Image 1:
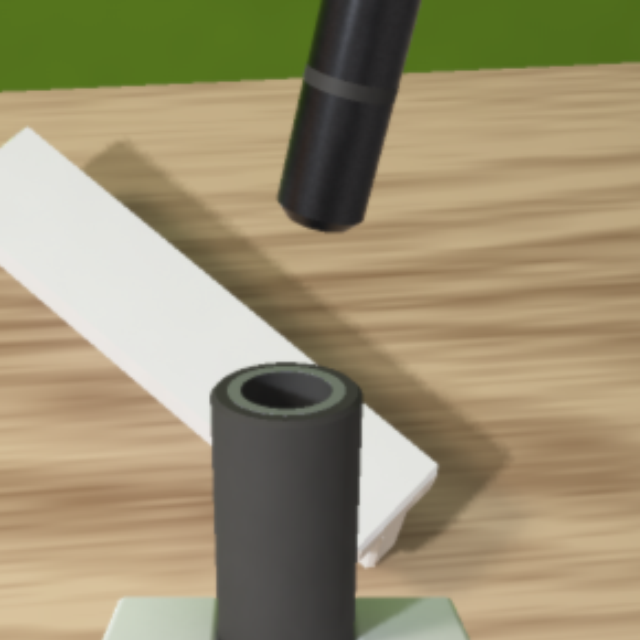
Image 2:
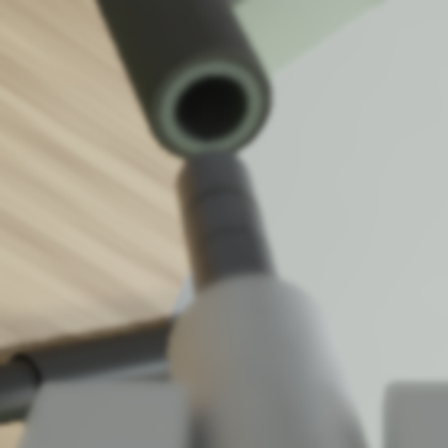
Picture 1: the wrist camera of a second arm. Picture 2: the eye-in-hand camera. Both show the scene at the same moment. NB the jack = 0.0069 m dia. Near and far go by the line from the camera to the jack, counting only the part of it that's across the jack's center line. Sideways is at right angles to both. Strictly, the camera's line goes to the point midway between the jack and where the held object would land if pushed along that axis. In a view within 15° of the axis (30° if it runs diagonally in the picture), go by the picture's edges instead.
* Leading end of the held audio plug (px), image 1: (317, 221)
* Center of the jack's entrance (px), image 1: (286, 390)
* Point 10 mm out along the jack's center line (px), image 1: (286, 258)
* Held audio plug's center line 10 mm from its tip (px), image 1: (353, 73)
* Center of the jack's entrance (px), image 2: (211, 108)
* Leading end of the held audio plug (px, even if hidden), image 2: (212, 180)
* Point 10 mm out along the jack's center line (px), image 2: (240, 168)
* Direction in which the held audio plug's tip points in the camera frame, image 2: [-0.10, -0.51, 0.86]
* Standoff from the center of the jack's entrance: 12.0 mm
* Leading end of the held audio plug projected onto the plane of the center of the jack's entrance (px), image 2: (179, 107)
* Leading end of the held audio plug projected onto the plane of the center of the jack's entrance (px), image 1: (314, 380)
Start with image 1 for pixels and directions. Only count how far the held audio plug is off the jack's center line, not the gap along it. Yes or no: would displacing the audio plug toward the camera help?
Yes
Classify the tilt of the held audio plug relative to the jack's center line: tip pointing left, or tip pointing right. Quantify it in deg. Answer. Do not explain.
13 degrees left
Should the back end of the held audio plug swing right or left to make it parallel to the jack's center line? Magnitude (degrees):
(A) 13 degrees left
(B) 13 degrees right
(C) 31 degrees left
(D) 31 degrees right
A
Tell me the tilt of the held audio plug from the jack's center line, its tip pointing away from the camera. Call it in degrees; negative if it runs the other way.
-1
